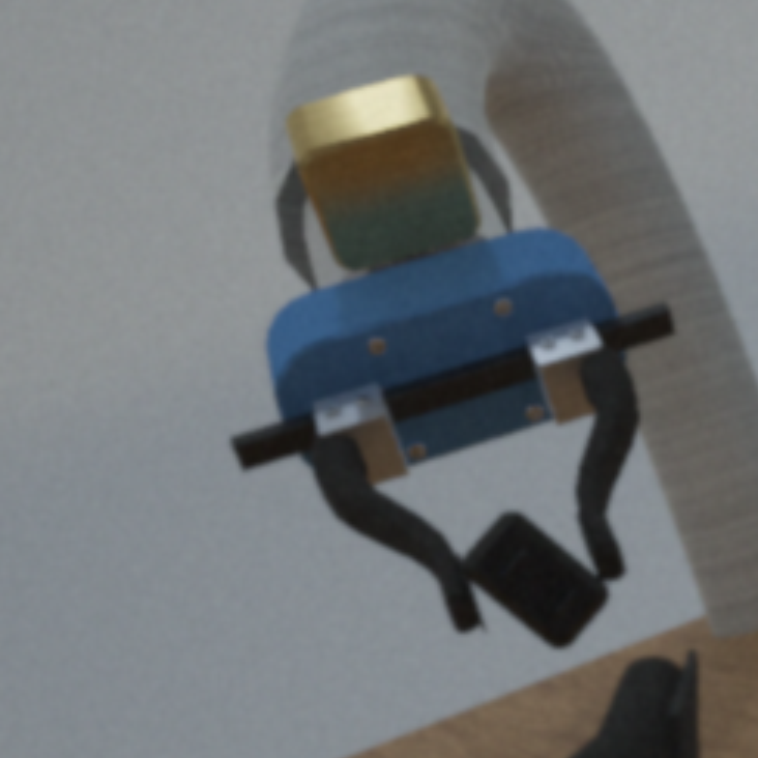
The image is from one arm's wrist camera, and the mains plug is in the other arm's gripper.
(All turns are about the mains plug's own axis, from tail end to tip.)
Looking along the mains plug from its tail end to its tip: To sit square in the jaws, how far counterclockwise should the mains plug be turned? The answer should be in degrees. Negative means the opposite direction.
+31
